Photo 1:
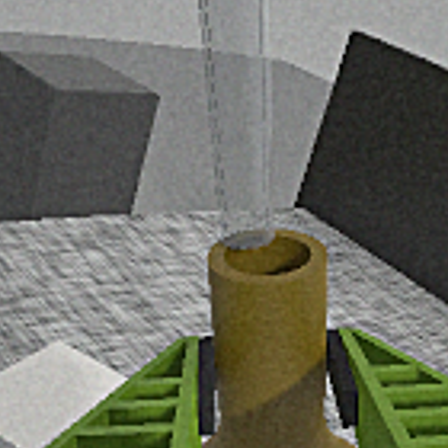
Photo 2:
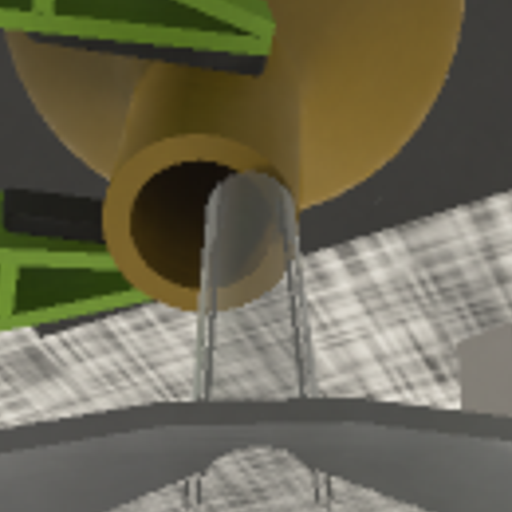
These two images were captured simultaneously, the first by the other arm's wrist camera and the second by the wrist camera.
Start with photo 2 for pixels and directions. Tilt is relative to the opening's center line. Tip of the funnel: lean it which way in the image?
Right
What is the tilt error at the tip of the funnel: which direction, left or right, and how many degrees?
Left, 2.5°
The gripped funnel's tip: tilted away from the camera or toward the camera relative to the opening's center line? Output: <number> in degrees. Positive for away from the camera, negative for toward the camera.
0.5
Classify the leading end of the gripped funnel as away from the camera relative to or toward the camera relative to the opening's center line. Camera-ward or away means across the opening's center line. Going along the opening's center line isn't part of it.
Toward
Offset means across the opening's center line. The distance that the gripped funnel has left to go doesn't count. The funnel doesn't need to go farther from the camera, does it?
Yes, it does.
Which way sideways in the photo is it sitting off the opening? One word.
right
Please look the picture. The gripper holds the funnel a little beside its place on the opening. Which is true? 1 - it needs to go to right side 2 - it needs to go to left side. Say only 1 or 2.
2
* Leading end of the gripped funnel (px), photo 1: [247, 238]
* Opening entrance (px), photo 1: [267, 254]
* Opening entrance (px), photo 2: [201, 226]
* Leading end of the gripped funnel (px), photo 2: [250, 212]
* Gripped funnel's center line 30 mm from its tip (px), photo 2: [256, 424]
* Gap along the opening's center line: 1 mm
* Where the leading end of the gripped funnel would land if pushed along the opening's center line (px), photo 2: [251, 208]
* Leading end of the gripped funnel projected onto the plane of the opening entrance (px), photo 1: [247, 243]
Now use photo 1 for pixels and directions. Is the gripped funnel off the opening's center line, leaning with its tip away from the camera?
No
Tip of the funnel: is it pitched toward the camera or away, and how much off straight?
Toward, 2.4°
